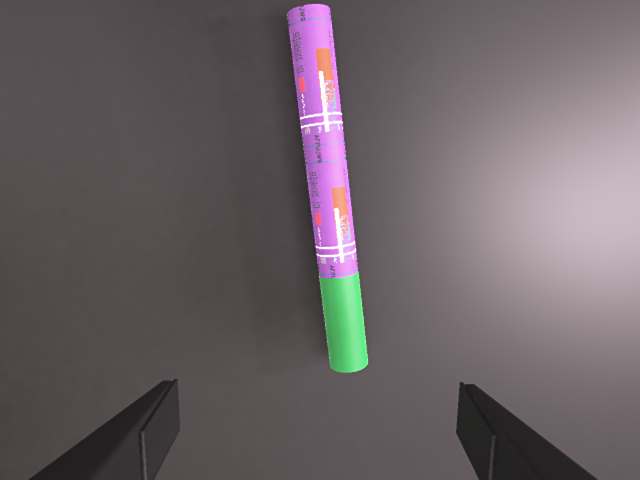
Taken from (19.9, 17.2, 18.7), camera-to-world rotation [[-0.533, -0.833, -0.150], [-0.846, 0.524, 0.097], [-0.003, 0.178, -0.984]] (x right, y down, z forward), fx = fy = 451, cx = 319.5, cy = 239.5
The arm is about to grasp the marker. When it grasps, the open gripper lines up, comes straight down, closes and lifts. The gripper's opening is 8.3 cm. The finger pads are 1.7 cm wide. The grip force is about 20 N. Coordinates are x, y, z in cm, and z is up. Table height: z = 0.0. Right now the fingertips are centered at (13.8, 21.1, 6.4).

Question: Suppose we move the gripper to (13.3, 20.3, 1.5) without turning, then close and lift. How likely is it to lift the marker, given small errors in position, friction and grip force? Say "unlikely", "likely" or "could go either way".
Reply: unlikely
